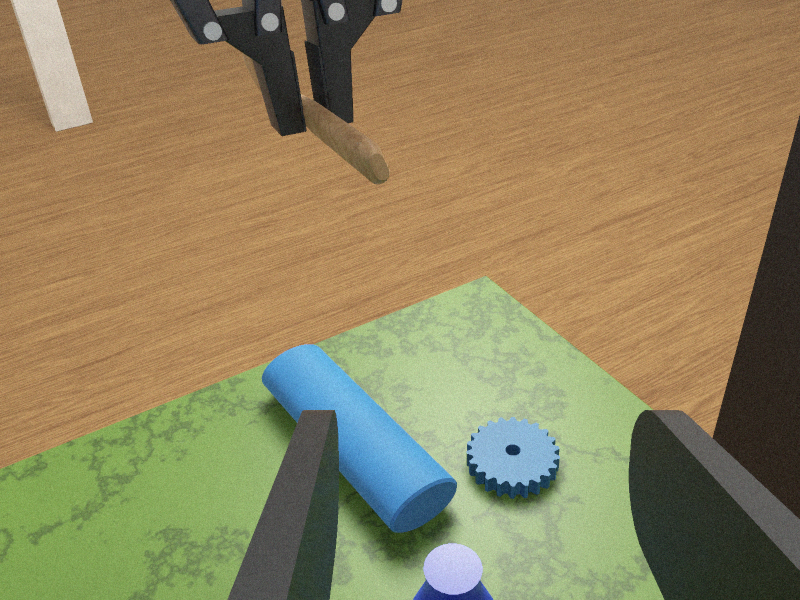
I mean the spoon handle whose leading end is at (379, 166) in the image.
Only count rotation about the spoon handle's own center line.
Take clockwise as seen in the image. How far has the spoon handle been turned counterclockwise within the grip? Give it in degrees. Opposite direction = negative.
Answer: 18

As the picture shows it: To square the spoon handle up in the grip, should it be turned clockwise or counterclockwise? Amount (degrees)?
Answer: Clockwise, 18 degrees

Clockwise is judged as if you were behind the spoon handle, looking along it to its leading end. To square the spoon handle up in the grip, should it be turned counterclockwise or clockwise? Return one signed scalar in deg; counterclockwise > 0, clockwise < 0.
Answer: 18
